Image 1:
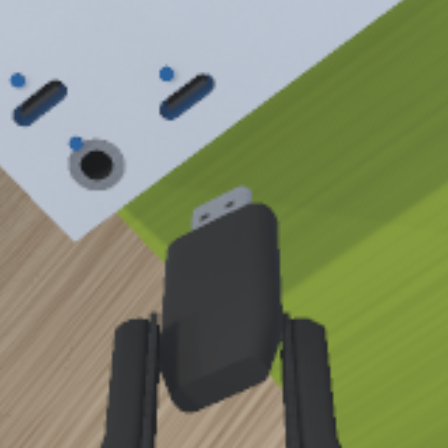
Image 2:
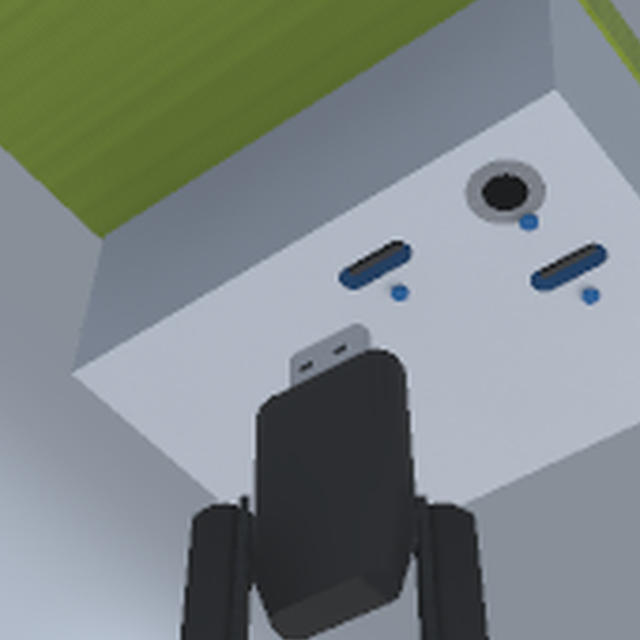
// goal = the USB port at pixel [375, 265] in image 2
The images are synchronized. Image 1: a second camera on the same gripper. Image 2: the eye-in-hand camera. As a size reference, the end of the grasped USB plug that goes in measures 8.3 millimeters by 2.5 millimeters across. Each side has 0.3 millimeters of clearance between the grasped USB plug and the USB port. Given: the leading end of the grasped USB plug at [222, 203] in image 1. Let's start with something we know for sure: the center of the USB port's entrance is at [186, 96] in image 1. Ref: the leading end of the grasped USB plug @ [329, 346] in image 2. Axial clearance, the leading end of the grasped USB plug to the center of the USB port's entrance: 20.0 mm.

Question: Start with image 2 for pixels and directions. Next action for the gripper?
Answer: Tilt the grasped USB plug's back end 3° left and 7° away from the camera, pivoting on its tip. Twist it 7° counterclockwise, as seen from its back end. Move the grasped USB plug 4 mm right and 6 mm away from the camera. Then slide it straight in.

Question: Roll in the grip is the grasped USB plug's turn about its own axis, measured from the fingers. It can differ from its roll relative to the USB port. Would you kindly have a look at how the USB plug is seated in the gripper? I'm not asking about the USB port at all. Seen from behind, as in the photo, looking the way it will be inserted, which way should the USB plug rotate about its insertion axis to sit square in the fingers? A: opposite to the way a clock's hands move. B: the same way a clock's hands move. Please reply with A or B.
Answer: B
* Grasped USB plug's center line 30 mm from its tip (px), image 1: [219, 357]
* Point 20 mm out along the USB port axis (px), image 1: [192, 157]
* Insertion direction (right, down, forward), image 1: [-0.06, -0.51, 0.86]
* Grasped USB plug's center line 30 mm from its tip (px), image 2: [334, 567]
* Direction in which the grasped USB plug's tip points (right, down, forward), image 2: [-0.01, -0.64, 0.77]
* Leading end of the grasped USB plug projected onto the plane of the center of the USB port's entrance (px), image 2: [340, 215]
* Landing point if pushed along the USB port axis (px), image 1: [214, 139]
